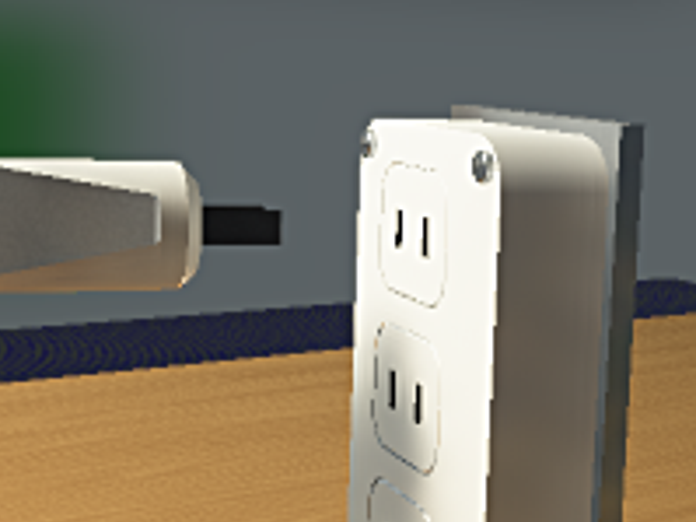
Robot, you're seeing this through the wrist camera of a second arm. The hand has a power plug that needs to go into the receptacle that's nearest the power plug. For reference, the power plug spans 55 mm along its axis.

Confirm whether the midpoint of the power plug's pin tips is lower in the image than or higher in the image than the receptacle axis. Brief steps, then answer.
Leading end at x=272, y=224, receptacle at x=411, y=233
Gap along the axis ≈ 25.2 mm
Pushed straight in, it lands at x=396, y=223
Its miss has a component of 9.8 px up in the image
Scale that way ≈ 5.16 px/mm
Offset = 9.8 / 5.16 = 1.9 mm
Answer: higher
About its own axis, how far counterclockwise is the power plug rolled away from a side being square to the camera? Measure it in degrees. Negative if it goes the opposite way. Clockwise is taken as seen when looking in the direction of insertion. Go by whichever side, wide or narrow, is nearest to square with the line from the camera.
-5
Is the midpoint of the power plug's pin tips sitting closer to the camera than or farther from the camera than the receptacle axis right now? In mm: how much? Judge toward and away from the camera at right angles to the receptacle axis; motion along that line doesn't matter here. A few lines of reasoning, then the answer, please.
Leading end at x=272, y=224, receptacle at x=411, y=233
Gap along the axis ≈ 25.2 mm
Pushed straight in, it lands at x=396, y=223
Its miss has a component of 15.2 px farther from the camera
Scale that way ≈ 2.04 px/mm
Offset = 15.2 / 2.04 = 7.5 mm
Answer: 7.5 mm farther
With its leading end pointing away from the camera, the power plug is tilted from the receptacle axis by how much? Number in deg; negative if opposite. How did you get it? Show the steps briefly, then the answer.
If it were straight, the power plug would be seen about 72° from end-on
It's seen about 76° from end-on
Its tail end leans 76 - 72 = 4° farther from the camera, so its leading end points closer to the camera
Answer: -4
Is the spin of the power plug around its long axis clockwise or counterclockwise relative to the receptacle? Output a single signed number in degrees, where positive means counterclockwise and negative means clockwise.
2
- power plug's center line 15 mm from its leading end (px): x=192, y=225
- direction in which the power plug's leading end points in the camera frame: [0.91, 0.01, 0.42]
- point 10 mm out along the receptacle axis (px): x=363, y=233
